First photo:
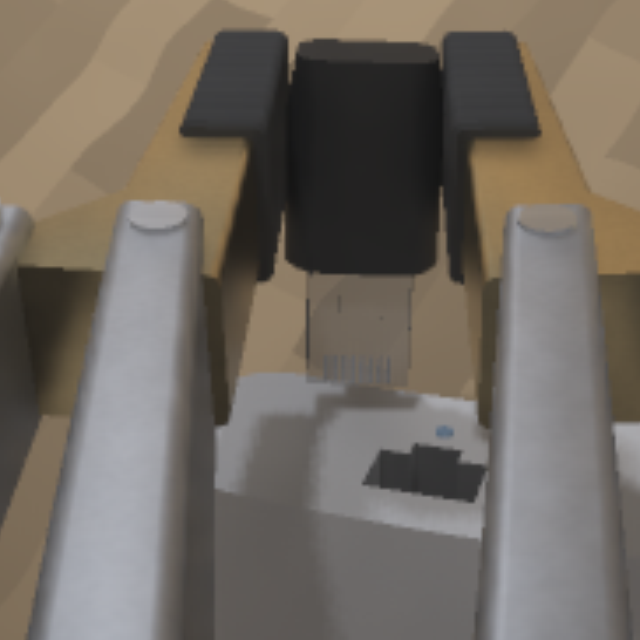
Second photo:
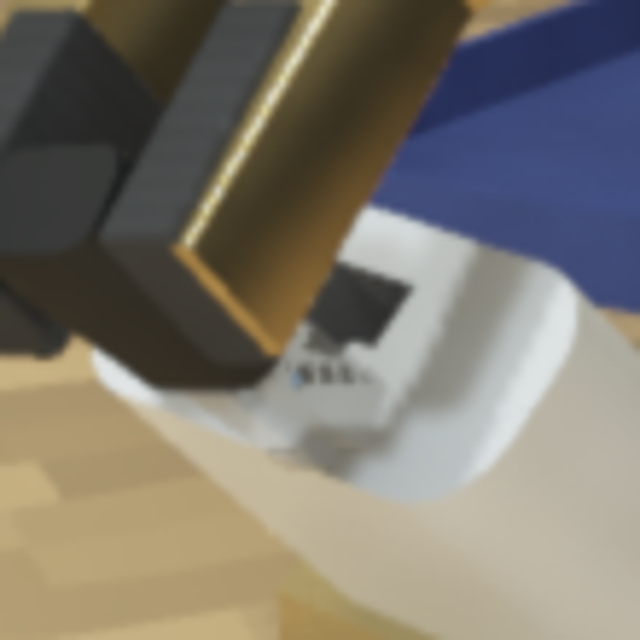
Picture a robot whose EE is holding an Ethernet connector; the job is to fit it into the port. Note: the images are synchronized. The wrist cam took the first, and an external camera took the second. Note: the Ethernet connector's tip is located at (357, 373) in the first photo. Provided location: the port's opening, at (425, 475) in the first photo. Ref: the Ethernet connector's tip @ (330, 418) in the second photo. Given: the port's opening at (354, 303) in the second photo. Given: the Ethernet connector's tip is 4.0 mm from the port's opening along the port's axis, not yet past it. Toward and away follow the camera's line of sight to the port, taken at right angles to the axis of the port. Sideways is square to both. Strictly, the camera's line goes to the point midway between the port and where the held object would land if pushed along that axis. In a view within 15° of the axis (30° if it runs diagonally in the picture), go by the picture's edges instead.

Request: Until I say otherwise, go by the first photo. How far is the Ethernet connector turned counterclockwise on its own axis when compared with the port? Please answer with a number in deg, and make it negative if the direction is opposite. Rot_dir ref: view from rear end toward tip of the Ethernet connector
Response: 15

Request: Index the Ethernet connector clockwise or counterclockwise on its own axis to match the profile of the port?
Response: clockwise

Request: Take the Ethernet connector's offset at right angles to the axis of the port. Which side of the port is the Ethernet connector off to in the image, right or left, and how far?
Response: Left, 7.8 mm

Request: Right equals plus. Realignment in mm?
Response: 7.8 mm

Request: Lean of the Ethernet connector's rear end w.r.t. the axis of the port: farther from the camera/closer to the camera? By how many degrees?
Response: farther, 4°

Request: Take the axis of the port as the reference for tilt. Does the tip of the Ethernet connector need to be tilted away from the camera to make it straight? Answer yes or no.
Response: yes

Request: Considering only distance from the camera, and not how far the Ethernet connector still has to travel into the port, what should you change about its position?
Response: Move it closer to the camera

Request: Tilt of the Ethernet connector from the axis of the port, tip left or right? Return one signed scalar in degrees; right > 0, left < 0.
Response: -1

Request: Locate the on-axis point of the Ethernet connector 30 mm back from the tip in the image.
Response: (365, 131)

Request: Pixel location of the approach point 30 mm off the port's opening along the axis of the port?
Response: (434, 230)

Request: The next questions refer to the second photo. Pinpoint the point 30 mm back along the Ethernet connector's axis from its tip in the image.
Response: (113, 252)

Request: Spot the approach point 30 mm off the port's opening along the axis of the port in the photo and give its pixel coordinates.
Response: (159, 116)

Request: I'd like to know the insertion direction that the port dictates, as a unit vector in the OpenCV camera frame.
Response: [0.51, 0.56, 0.65]

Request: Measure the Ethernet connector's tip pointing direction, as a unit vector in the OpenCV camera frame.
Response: [0.55, 0.50, 0.67]

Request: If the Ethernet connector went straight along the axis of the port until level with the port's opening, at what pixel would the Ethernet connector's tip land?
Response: (356, 442)

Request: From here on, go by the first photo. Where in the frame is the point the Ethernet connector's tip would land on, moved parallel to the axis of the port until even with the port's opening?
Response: (357, 401)
